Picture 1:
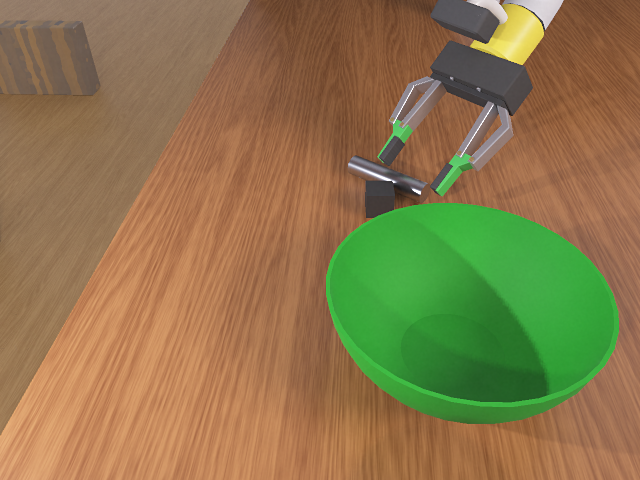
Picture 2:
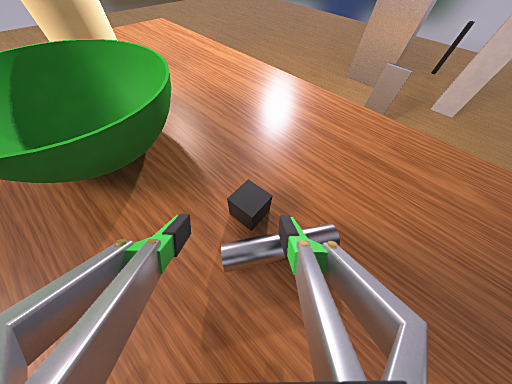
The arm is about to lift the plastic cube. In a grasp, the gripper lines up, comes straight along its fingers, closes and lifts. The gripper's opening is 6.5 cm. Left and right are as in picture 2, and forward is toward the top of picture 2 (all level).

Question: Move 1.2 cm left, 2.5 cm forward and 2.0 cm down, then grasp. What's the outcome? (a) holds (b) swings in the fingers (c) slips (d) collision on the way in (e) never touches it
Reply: d
